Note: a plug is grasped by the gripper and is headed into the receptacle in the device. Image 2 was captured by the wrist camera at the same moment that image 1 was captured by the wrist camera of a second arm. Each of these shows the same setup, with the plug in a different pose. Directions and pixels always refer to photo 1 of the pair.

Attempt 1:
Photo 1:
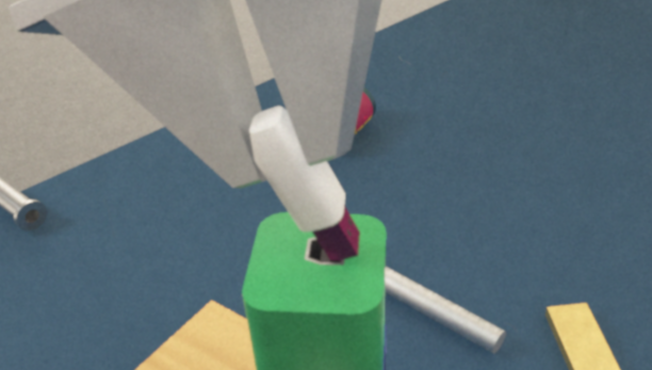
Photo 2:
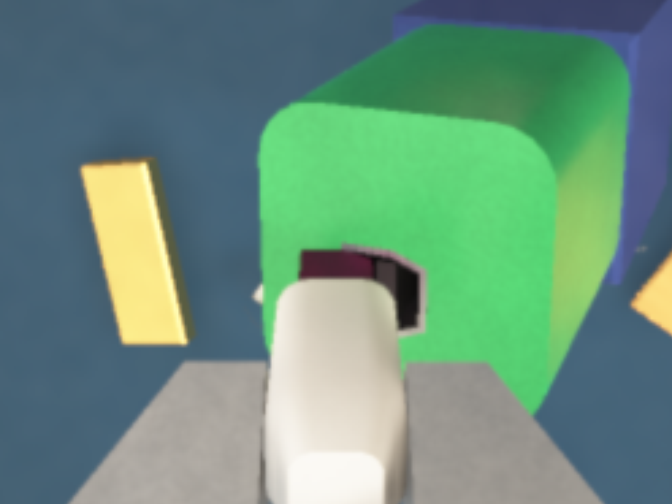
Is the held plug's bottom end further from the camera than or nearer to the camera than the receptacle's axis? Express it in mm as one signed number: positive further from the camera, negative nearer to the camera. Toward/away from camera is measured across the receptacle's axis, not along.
-1.5
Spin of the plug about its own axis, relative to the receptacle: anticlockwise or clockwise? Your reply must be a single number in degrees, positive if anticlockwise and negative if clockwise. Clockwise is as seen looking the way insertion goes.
0
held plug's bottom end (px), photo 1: [345, 248]
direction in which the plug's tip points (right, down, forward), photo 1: [0.40, 0.69, 0.60]

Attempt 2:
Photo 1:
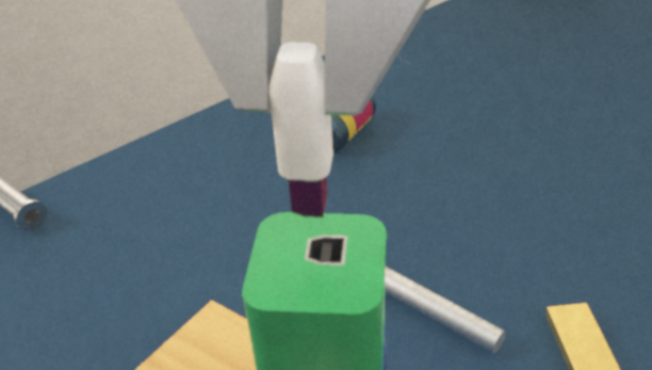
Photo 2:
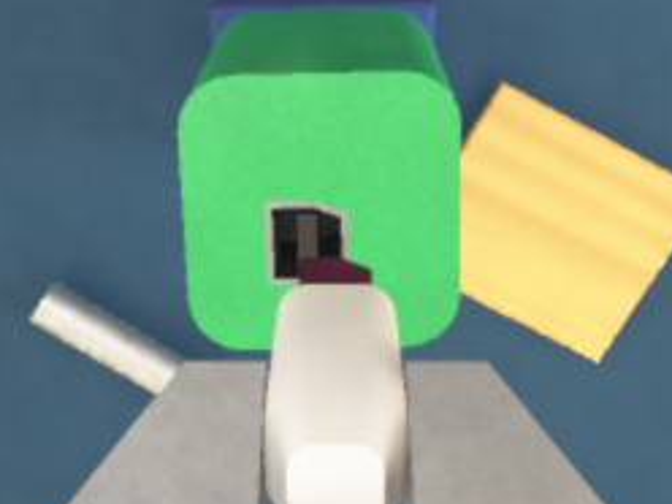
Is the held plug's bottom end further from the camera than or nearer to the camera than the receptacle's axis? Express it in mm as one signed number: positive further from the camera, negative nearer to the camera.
1.2
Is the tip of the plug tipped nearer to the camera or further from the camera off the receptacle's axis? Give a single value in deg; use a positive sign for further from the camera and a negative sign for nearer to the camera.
2
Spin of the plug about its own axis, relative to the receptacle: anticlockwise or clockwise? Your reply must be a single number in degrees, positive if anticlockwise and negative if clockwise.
-1
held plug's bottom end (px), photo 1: [309, 205]
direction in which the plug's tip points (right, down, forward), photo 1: [0.01, 0.73, 0.68]

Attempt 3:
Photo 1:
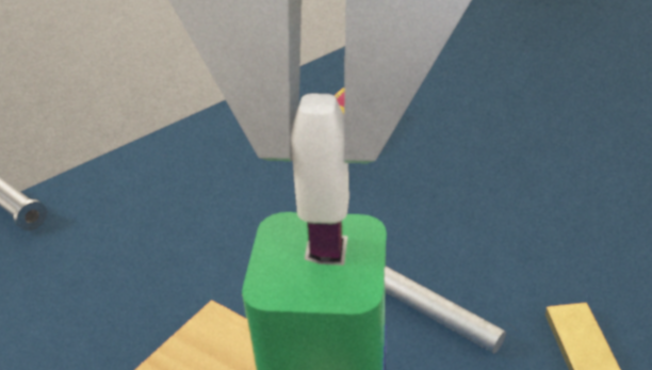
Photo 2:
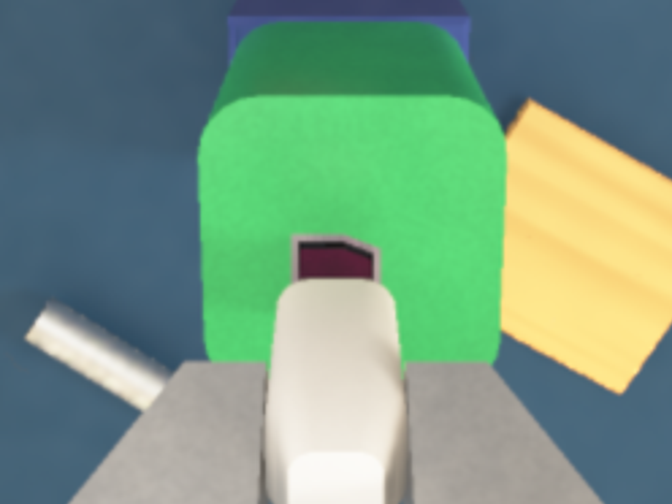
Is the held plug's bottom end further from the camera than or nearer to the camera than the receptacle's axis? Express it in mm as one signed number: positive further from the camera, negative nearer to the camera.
0.0
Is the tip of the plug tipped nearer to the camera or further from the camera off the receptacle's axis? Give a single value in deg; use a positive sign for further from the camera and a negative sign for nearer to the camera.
0
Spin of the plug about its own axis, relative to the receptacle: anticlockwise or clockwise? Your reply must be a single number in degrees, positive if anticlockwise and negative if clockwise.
0
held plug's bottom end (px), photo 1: [325, 246]
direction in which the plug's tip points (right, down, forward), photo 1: [0.01, 0.76, 0.66]
